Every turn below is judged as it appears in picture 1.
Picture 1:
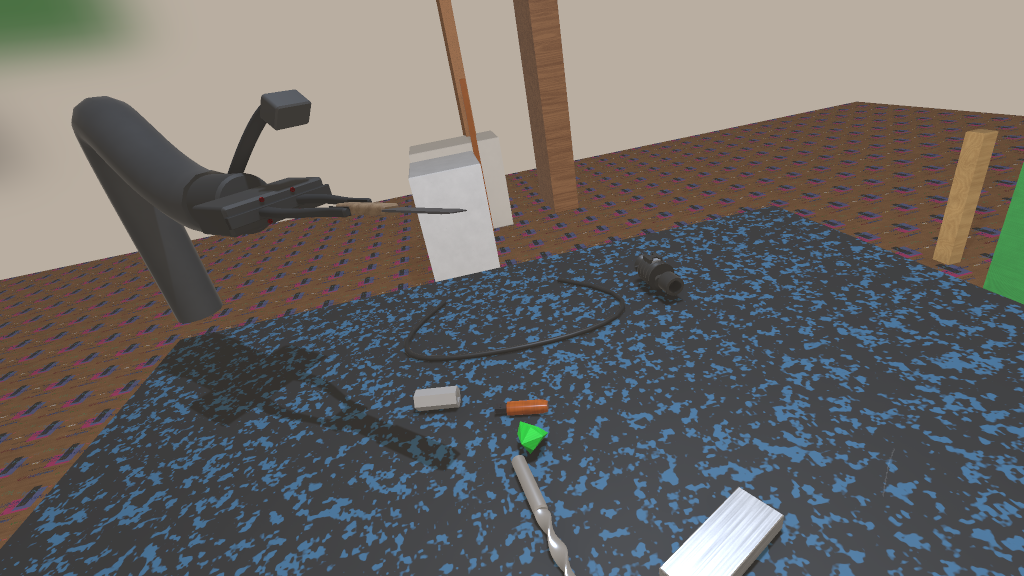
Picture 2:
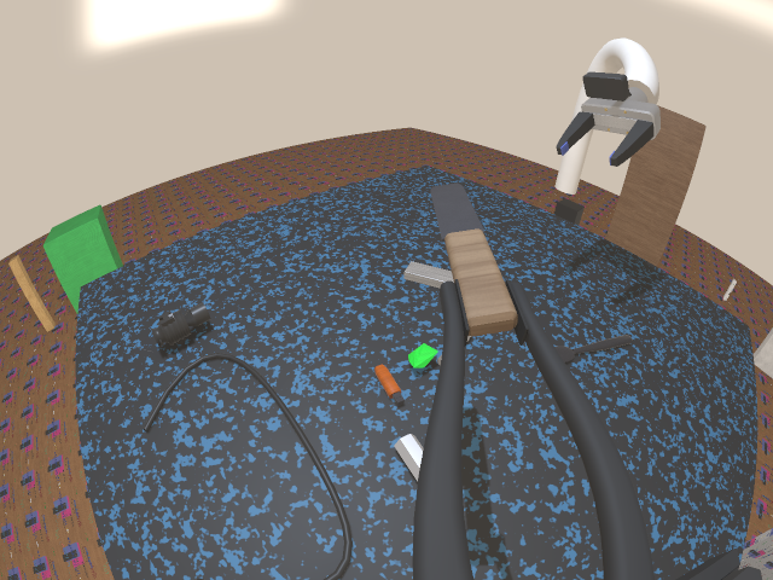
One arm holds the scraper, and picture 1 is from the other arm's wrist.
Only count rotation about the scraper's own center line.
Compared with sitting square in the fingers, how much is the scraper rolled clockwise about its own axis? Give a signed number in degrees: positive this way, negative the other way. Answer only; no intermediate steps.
12
